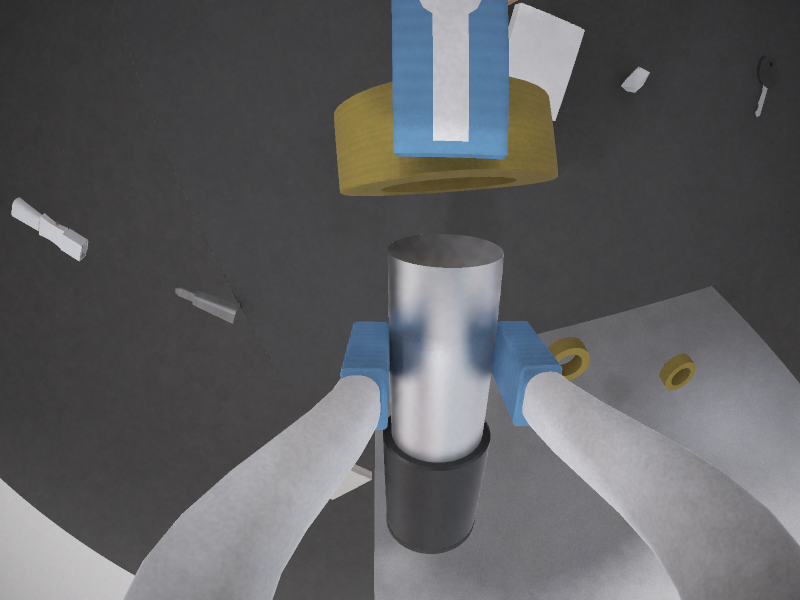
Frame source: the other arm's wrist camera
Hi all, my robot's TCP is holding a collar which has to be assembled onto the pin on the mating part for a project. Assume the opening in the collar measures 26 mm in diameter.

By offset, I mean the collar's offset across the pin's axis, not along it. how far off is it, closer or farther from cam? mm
closer, 7 mm

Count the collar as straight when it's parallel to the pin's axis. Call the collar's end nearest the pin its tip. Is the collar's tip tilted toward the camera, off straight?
Yes.

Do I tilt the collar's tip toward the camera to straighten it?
No.

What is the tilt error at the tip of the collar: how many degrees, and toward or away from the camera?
12° toward the camera

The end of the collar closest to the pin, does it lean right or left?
It leans right.

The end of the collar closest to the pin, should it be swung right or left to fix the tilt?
It should be swung left.

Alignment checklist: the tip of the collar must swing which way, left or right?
left
